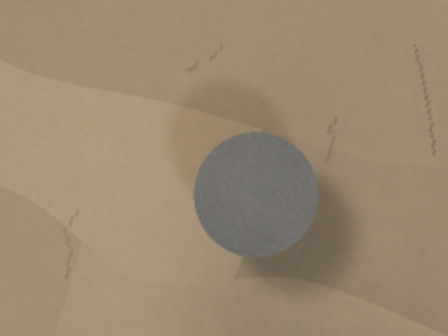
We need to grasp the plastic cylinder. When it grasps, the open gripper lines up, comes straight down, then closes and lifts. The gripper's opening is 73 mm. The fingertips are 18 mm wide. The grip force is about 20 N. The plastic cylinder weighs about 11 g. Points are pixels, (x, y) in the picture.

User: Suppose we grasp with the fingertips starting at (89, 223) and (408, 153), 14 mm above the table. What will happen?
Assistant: It's held firmly, and lifts cleanly.
